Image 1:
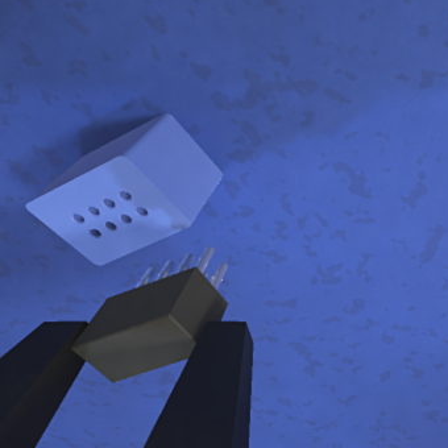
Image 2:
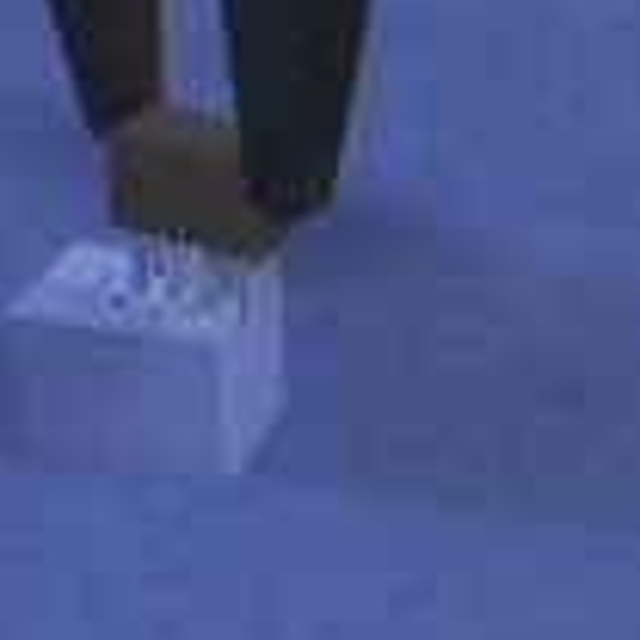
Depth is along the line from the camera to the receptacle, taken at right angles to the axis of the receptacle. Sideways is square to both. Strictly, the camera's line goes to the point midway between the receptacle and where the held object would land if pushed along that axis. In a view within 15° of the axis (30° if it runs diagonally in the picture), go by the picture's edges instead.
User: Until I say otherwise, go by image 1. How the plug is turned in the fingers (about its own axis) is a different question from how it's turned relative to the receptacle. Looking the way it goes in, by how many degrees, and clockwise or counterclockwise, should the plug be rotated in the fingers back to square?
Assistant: It should be rotated 21° clockwise back to square.
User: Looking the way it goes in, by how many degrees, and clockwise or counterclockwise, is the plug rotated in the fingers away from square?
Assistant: It's rotated 21° counterclockwise away from square.
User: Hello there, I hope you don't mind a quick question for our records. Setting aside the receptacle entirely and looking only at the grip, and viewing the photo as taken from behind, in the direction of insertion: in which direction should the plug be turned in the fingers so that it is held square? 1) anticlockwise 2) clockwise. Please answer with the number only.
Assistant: 2
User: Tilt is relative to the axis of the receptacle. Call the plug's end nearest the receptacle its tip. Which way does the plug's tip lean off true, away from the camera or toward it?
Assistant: Away
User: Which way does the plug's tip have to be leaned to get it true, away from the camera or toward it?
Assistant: Toward
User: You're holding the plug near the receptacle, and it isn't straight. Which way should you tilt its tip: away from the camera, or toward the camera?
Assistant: toward
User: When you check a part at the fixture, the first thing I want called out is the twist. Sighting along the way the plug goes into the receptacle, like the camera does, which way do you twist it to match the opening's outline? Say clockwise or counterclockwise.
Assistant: counterclockwise
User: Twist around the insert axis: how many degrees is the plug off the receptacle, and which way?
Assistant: 5°, clockwise
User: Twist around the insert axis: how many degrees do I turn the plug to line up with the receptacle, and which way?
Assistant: 5°, counterclockwise
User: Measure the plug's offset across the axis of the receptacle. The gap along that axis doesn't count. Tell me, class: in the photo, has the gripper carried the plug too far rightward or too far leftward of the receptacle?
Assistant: It has carried it too far rightward.
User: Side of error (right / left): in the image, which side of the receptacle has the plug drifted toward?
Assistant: Right
